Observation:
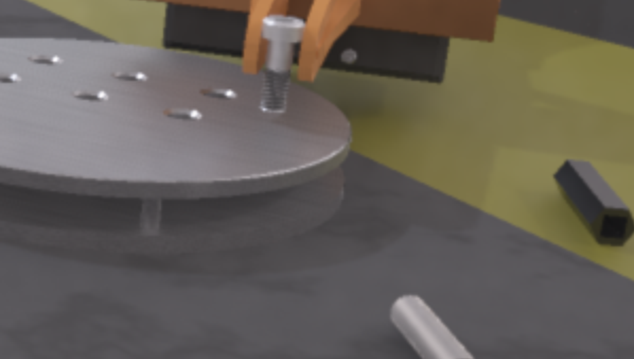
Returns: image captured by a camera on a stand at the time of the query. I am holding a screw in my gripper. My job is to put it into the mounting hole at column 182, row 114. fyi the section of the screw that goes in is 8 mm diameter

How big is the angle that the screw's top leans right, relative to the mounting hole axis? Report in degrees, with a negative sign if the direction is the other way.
0
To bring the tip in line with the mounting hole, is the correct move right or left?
left
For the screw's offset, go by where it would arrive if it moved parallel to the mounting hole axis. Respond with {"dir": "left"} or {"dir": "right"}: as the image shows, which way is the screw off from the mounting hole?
{"dir": "right"}
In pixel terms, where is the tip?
(272, 109)
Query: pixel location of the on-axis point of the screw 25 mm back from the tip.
(283, 28)
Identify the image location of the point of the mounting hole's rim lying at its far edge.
(182, 110)
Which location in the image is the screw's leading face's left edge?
(260, 107)
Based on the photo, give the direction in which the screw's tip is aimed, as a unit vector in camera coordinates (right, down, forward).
[-0.07, 0.96, 0.28]
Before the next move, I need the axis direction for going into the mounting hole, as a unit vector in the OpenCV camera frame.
[-0.06, 0.95, 0.29]
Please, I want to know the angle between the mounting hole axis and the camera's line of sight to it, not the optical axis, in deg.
75 degrees
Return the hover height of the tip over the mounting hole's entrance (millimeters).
3.2 mm
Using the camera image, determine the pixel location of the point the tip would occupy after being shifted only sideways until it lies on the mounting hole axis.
(183, 103)
